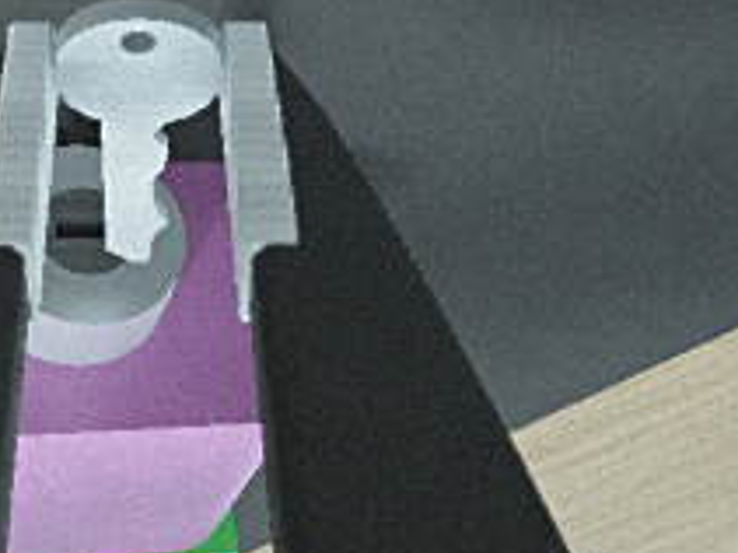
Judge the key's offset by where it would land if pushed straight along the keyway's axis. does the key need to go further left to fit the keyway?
yes
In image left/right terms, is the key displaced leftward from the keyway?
No
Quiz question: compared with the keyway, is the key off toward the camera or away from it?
Toward it
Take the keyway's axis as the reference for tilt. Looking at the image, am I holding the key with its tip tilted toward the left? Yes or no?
No
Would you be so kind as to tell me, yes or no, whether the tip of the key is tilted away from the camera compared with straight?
Yes
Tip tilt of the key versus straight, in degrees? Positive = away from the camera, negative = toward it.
+4°
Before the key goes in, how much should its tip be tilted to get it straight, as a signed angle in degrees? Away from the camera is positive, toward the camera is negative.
-4°
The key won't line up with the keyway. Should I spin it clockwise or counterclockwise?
Spin it 7° counterclockwise.
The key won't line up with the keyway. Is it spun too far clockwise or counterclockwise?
It's spun 7° too far clockwise.
